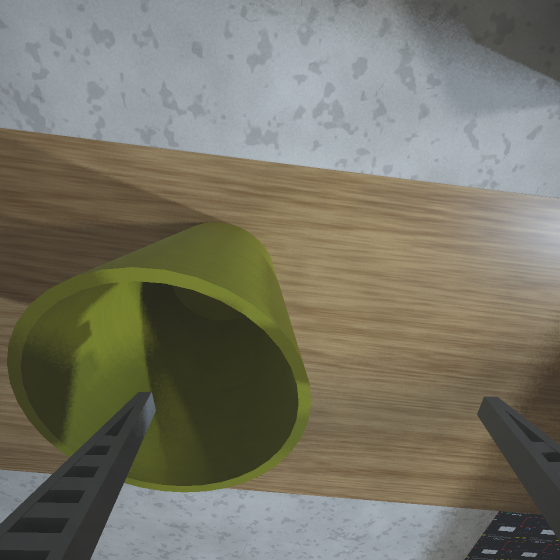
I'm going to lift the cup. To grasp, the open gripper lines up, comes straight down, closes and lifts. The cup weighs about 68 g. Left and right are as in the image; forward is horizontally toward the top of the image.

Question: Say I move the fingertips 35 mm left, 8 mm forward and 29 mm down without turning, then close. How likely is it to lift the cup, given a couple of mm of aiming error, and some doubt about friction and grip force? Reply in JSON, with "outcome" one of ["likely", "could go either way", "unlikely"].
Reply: {"outcome": "unlikely"}

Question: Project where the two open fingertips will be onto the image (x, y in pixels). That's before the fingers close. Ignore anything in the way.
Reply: [82, 318] and [339, 321]

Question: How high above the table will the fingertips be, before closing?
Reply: 57 mm

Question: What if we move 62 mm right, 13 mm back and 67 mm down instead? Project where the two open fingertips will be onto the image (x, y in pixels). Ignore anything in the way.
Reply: [334, 316] and [521, 318]

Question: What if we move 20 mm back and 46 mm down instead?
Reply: [201, 352] and [408, 355]

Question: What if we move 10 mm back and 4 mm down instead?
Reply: [164, 414] and [463, 418]

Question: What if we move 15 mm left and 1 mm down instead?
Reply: [105, 397] and [426, 401]

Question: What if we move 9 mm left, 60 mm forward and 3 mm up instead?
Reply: [46, 181] and [533, 184]

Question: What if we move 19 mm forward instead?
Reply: [140, 345] and [501, 350]

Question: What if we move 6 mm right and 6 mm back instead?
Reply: [179, 415] and [497, 420]
